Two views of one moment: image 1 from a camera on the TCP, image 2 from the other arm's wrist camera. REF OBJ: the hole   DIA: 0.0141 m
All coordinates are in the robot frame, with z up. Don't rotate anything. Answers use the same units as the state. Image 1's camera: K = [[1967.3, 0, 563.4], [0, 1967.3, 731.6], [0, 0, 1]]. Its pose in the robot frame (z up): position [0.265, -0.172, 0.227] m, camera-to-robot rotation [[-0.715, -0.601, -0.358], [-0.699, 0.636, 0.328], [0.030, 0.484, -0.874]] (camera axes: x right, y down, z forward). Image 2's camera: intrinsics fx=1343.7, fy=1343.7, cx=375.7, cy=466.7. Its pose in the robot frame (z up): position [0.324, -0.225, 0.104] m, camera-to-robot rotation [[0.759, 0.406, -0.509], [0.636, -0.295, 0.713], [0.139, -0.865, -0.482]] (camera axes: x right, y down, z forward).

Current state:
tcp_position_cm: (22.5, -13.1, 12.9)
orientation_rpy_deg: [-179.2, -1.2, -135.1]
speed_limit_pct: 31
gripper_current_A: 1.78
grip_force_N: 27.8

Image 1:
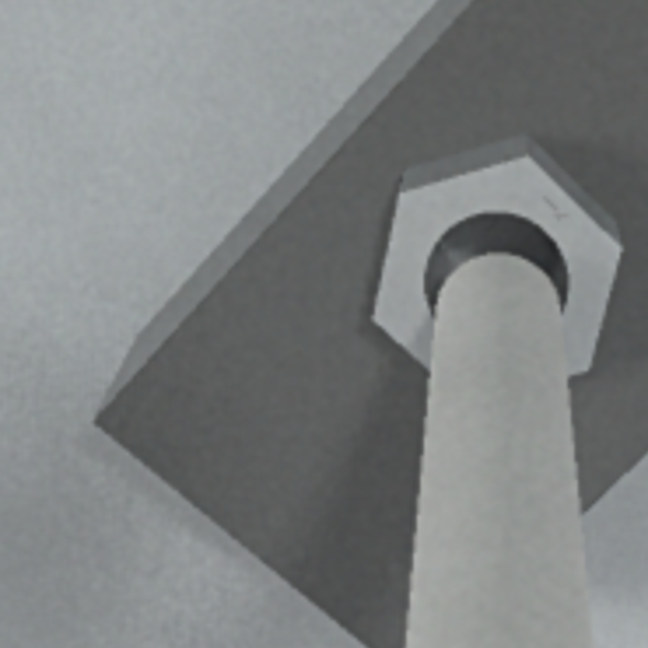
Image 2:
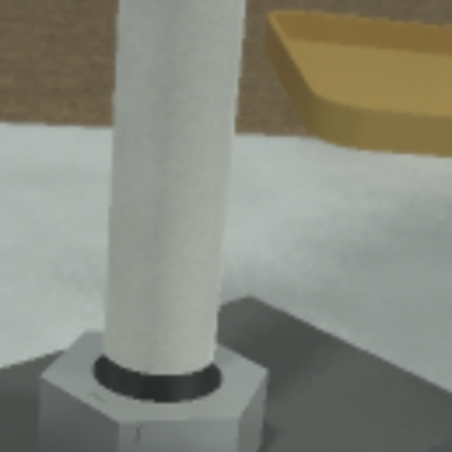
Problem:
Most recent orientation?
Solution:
[-179.2, -1.2, -135.1]
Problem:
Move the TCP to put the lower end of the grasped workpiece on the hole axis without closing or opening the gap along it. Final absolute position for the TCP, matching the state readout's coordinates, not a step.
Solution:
(22.7, -13.3, 12.9)
